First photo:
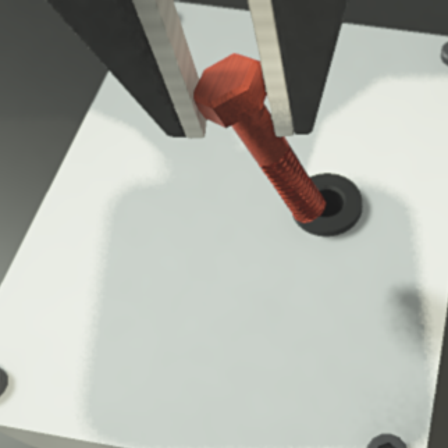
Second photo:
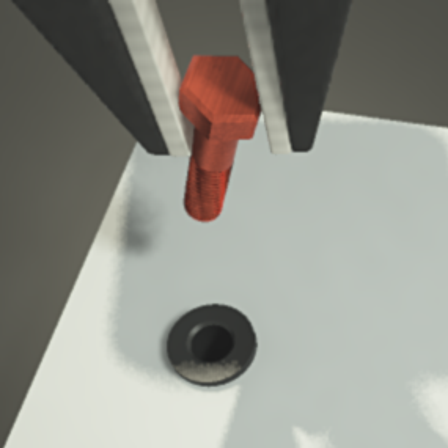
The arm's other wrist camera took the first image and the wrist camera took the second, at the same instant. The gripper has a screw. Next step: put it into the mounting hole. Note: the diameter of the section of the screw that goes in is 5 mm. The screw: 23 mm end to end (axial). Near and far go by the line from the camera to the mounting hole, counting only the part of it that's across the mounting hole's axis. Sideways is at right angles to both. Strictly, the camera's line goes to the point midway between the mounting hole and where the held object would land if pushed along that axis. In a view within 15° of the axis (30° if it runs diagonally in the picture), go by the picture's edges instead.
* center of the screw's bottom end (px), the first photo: (309, 209)
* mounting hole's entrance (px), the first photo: (326, 201)
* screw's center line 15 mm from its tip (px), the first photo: (257, 129)
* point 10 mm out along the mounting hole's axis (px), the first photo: (321, 161)
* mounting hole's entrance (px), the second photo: (210, 341)
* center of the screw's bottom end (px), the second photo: (202, 206)
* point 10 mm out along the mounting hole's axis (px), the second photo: (192, 305)
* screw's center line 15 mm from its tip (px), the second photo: (216, 133)
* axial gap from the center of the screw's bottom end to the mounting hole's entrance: 14 mm
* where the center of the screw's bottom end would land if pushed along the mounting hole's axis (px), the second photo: (225, 268)
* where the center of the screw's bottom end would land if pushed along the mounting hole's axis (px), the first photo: (318, 262)
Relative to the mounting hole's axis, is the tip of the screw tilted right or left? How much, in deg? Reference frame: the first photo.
19 degrees right
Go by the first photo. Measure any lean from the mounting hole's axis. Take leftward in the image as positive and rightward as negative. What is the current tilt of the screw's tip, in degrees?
-19°
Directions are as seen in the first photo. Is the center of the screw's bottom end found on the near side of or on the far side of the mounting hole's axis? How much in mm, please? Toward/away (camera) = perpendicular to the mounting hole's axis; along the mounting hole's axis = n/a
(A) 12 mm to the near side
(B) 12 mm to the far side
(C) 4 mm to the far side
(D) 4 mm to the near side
A
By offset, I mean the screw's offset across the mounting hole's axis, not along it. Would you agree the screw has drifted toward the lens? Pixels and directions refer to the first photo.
Yes
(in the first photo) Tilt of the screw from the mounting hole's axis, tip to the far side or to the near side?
near side
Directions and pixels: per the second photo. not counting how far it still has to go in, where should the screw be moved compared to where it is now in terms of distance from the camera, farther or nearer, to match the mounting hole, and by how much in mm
nearer, 11 mm
